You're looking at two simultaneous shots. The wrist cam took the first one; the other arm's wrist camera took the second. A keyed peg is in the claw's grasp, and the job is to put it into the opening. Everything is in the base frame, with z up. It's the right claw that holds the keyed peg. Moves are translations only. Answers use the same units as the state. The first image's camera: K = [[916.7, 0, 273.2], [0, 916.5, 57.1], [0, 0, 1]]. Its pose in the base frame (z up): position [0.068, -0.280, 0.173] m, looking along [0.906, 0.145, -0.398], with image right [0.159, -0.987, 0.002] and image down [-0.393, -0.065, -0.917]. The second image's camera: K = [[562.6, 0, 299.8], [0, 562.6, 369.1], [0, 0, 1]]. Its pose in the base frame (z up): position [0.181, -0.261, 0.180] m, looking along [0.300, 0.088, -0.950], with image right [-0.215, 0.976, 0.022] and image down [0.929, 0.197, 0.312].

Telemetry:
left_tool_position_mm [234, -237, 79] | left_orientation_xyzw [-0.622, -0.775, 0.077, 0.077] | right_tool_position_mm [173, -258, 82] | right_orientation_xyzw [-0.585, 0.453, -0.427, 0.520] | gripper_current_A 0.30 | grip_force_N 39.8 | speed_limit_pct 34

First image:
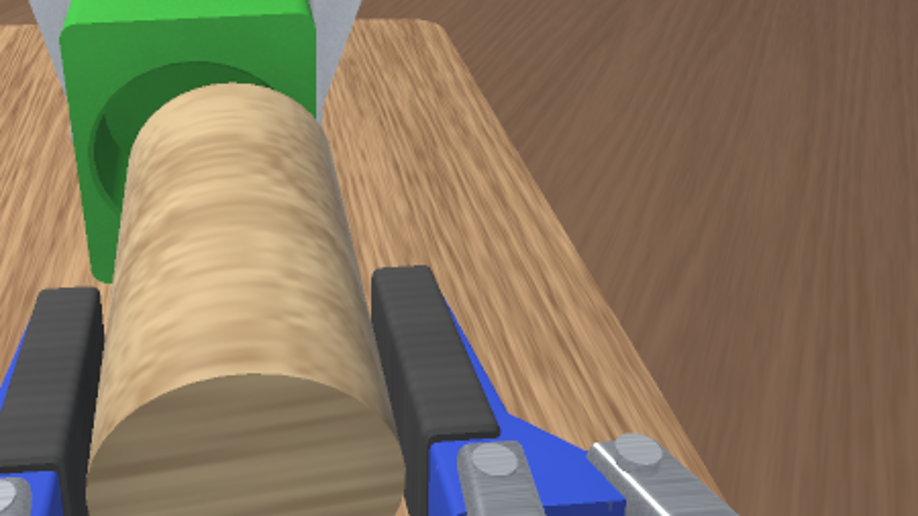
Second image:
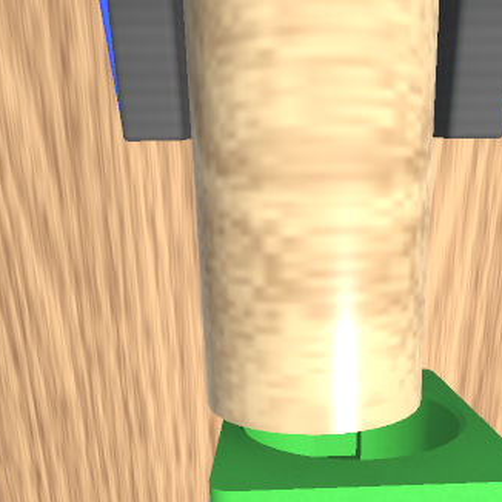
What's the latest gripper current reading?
0.30 A
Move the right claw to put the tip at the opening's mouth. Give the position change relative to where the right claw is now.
[1, 7, 2]
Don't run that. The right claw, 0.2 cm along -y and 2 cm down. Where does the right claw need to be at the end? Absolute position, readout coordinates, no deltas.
[173, -260, 62]
